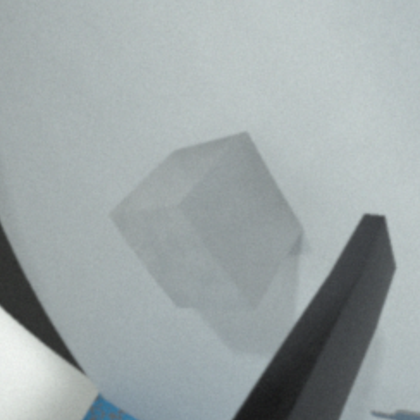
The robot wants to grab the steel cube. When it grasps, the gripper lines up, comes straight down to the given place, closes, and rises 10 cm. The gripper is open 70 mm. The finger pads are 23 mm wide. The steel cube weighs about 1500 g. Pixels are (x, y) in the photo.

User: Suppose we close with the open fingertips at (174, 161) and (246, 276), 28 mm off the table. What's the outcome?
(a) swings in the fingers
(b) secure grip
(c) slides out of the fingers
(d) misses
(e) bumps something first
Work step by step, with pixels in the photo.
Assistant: Way in: clear.
The fingers overlap it by 30 mm from their tips.
Width at the pads: 58 mm
Once gripped, the pads press on it head-on.
Weight: about 1500 g
Center of mass: (207, 223), 1 mm horizontally from the middle of where it's gripped
The pads can hold that.
Answer: b
